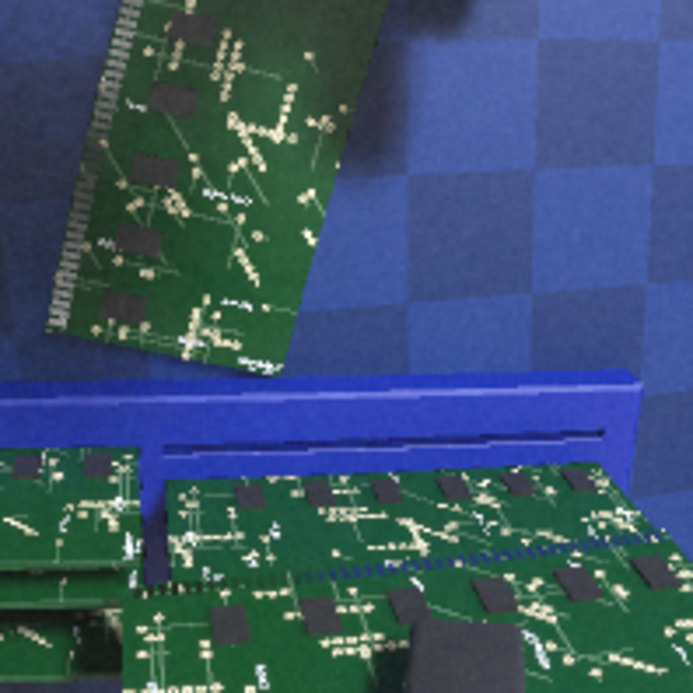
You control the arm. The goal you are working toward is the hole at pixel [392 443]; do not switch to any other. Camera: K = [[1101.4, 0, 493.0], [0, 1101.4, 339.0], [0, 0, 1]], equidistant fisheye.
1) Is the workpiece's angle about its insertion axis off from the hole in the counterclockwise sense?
Yes.
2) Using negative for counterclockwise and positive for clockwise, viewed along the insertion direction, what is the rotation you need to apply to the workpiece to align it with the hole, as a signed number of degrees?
+3°
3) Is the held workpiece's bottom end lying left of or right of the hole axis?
Left
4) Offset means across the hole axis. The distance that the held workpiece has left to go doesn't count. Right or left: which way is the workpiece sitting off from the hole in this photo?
left
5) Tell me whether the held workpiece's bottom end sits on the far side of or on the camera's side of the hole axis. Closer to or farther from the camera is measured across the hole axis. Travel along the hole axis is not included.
Camera's side
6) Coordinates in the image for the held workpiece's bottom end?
[405, 563]
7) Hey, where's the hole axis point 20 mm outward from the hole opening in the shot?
[414, 487]
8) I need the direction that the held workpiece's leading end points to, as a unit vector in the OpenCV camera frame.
[-0.29, -0.33, 0.90]
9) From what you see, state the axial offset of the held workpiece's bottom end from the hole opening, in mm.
48.6 mm
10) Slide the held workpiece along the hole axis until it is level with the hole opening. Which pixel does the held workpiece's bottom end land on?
[352, 442]
